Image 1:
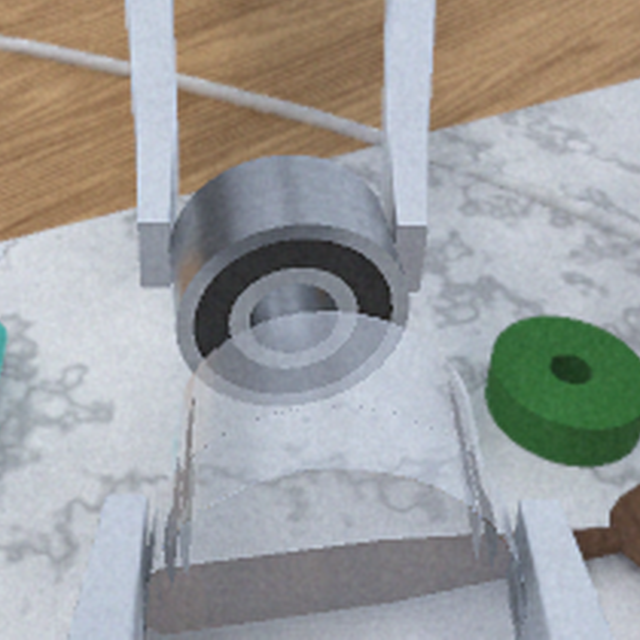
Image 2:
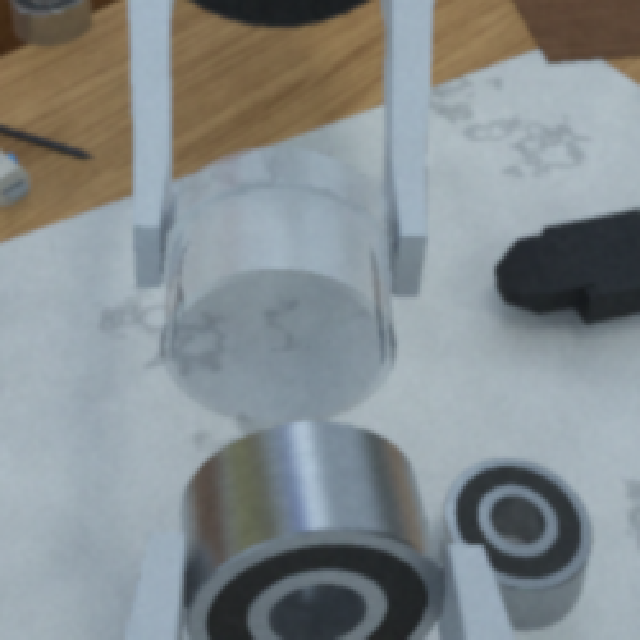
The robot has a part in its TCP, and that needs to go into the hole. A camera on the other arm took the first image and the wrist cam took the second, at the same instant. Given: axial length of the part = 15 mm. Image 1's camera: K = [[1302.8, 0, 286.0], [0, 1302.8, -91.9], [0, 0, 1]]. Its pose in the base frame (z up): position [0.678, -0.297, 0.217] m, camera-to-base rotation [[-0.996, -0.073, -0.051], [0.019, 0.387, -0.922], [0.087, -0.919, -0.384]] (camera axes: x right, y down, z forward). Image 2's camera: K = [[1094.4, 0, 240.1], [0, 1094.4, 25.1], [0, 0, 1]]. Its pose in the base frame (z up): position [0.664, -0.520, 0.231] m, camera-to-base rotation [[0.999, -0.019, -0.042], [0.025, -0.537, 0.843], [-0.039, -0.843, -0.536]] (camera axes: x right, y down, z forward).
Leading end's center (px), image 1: (293, 318)
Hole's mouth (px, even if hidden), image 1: (323, 433)
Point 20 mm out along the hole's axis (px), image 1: (317, 318)
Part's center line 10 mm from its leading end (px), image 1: (283, 267)
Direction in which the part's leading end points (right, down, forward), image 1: [0.14, 0.43, -0.89]
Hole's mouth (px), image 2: (277, 351)
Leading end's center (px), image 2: (299, 503)
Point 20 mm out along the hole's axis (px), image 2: (277, 475)
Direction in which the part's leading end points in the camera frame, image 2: [-0.10, -0.50, 0.86]
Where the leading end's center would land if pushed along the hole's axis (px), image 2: (297, 362)
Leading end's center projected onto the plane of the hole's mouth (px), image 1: (297, 448)
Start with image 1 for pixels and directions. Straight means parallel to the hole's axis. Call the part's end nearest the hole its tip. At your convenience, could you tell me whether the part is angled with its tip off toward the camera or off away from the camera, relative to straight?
Away
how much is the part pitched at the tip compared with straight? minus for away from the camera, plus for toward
-4°
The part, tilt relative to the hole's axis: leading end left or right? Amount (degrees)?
7° right
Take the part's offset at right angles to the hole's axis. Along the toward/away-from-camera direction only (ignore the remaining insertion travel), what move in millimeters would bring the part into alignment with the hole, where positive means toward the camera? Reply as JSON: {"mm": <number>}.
{"mm": 2.0}
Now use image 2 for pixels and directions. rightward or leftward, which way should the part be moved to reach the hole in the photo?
leftward
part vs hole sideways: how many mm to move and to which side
2.8 mm, left
